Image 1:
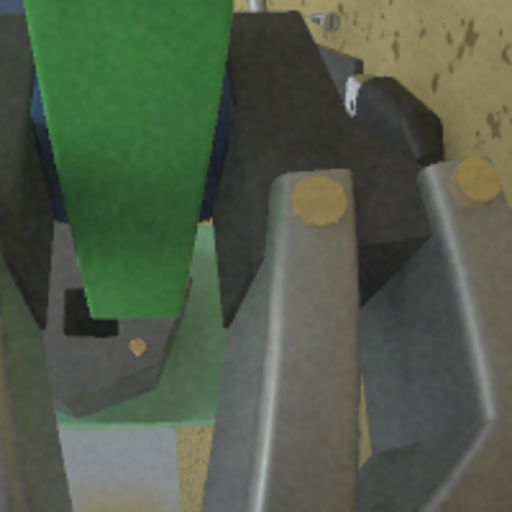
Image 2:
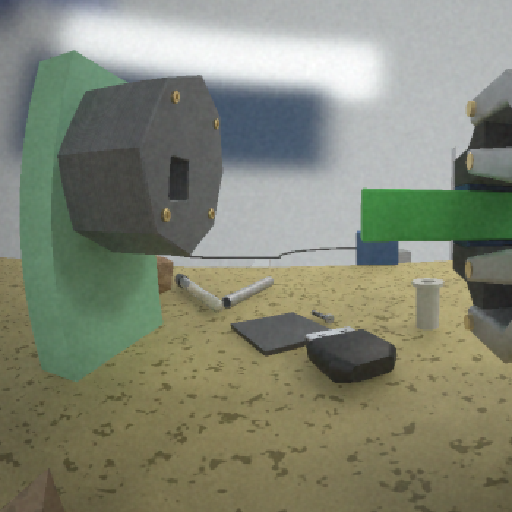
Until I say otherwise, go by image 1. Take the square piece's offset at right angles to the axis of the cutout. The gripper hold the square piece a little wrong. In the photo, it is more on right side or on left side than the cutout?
Right side

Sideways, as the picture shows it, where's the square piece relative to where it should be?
Too far right

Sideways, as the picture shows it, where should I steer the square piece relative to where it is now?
Further left

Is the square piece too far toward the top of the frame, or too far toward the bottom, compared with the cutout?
Too far toward the bottom
